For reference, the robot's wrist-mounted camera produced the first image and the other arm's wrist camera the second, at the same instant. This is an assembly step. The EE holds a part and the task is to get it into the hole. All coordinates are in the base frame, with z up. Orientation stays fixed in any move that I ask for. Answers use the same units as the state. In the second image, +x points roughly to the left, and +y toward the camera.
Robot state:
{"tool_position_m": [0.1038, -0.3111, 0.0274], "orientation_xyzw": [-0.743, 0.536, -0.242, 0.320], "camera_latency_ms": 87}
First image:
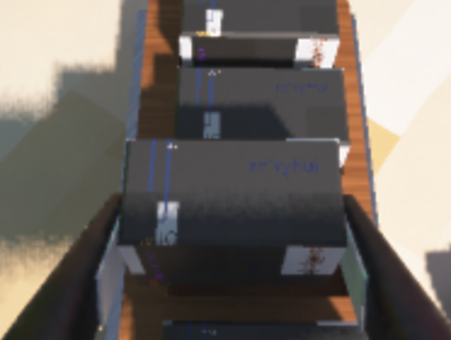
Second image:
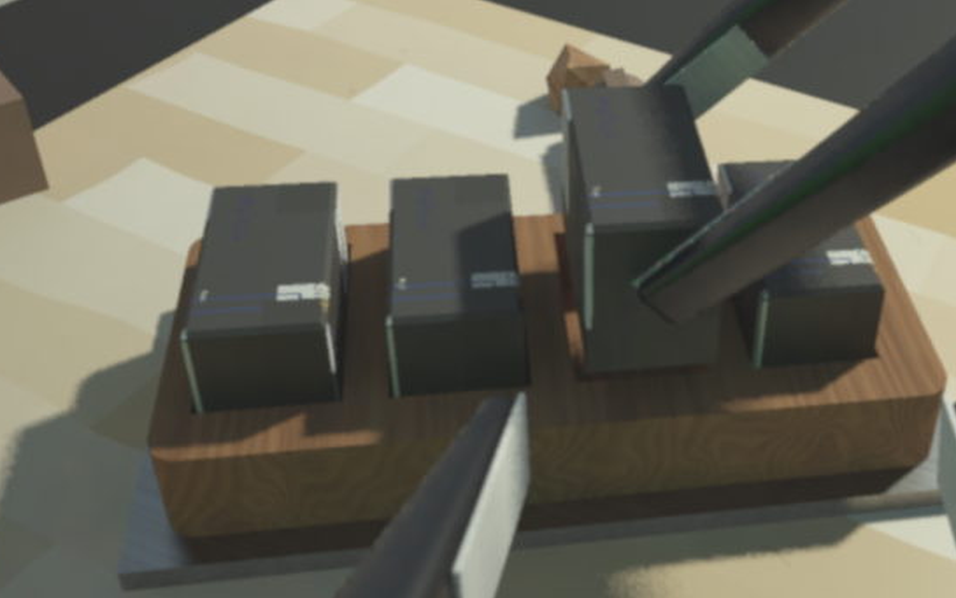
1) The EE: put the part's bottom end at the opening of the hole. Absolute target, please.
[0.1062, -0.3178, 0.0201]

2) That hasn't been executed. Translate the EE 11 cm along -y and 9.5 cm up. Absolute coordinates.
[0.1038, -0.4211, 0.1224]
